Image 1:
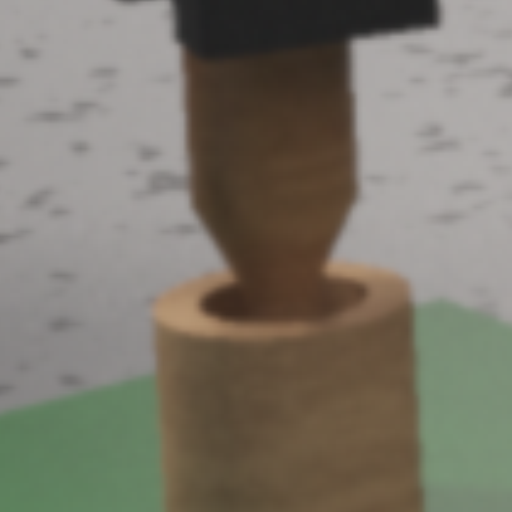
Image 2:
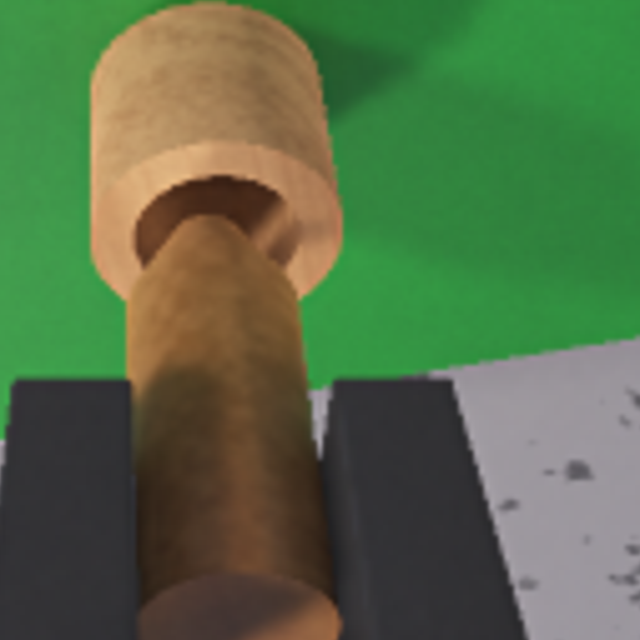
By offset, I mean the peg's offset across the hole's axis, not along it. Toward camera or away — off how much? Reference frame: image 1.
1 mm away from the camera.

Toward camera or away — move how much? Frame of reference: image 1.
1 mm toward the camera.

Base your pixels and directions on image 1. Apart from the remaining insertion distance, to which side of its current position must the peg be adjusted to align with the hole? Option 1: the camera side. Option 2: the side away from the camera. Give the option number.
1
